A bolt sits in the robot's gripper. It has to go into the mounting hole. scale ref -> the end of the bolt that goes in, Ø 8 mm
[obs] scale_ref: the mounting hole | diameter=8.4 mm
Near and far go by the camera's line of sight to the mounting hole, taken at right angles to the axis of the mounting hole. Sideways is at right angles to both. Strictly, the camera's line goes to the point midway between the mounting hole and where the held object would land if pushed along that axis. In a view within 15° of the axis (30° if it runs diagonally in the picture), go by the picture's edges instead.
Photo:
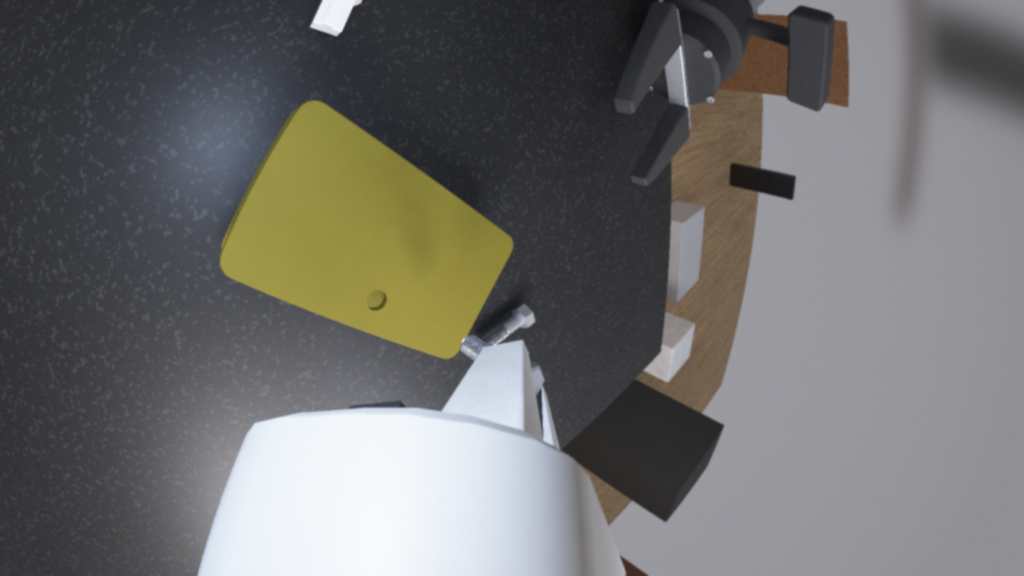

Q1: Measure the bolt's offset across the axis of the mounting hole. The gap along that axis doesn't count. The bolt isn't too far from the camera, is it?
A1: Yes, it is.
